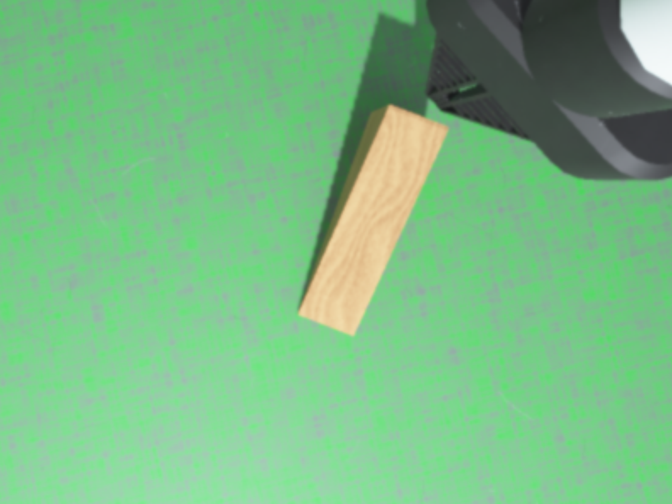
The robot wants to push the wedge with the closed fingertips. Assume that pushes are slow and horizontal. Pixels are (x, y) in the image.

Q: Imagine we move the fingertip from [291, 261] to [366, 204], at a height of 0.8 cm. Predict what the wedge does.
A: It slides, and turns counterclockwise by about 25° (seen from above).
